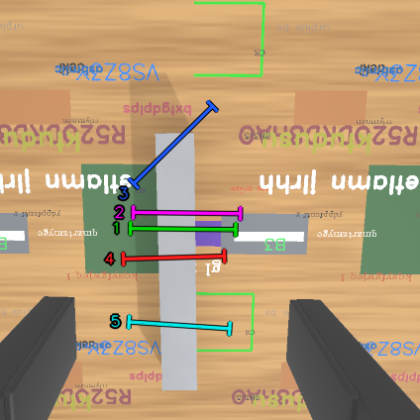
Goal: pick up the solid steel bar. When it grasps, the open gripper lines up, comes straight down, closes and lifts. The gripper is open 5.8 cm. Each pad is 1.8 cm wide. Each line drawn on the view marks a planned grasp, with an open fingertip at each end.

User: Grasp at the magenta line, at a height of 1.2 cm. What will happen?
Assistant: It's held firmly, and lifts cleanly.
